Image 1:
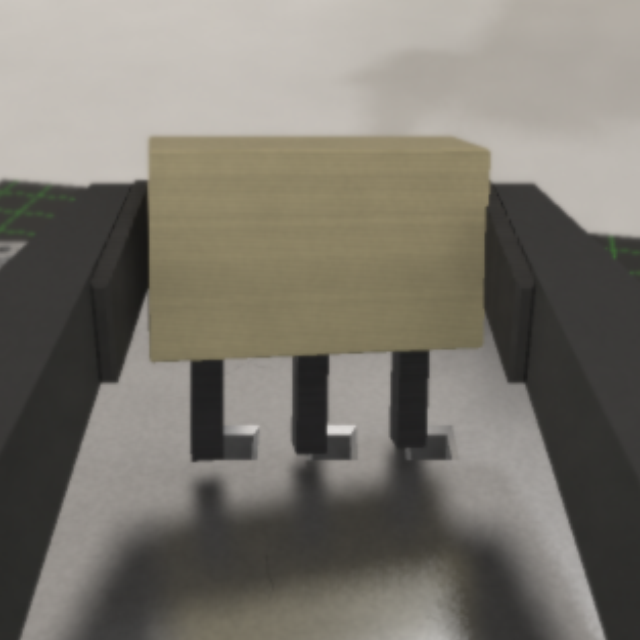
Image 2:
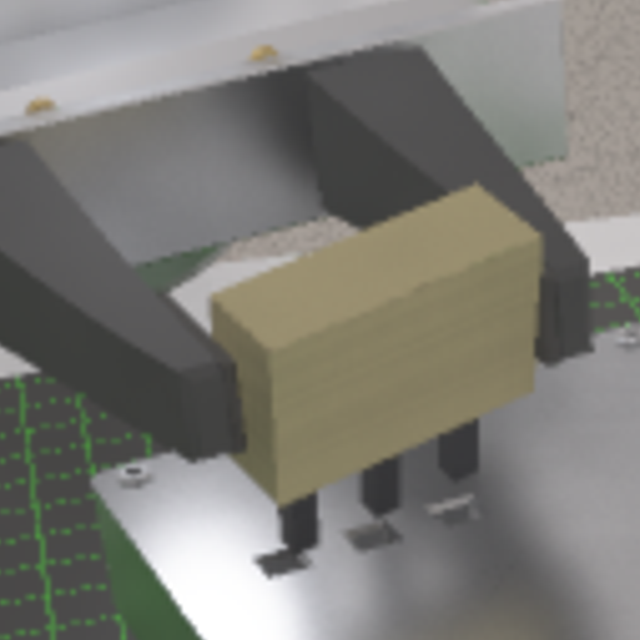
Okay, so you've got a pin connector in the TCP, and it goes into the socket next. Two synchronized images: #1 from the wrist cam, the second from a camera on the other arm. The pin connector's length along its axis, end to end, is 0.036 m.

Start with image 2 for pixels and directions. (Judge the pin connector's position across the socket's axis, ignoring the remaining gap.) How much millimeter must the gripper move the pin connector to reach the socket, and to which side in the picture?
1.4 mm to the left

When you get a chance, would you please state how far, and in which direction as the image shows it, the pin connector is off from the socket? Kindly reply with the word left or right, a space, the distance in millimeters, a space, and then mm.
right 1.4 mm

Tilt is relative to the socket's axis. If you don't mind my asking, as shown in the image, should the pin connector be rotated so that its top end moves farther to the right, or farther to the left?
Its top end should move 4° farther to the left.

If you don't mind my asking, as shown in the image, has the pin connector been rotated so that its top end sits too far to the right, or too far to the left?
Its top end sits 4° too far to the right.

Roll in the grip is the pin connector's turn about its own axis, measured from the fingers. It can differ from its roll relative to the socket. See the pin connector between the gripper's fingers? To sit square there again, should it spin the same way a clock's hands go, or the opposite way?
It should spin the same way as a clock's hands, by 10°.

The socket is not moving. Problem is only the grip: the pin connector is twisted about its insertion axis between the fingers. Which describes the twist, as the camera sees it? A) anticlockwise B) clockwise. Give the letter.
A

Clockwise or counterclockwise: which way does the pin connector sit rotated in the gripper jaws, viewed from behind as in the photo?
Counterclockwise

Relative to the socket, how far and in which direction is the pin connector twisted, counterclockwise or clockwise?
It's twisted 10° counterclockwise.

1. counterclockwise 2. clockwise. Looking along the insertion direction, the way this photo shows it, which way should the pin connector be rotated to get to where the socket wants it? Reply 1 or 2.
2

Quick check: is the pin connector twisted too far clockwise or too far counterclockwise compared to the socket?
counterclockwise

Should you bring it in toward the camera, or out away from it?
In toward the camera

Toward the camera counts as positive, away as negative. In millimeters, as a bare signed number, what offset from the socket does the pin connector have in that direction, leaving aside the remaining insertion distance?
-4.1

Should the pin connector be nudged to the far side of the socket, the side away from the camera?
No

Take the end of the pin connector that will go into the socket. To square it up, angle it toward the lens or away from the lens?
Toward the lens

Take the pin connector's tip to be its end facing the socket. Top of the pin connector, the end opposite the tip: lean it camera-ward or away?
Away

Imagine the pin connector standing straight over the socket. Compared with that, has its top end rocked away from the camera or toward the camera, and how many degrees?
Toward the camera, 14 degrees.
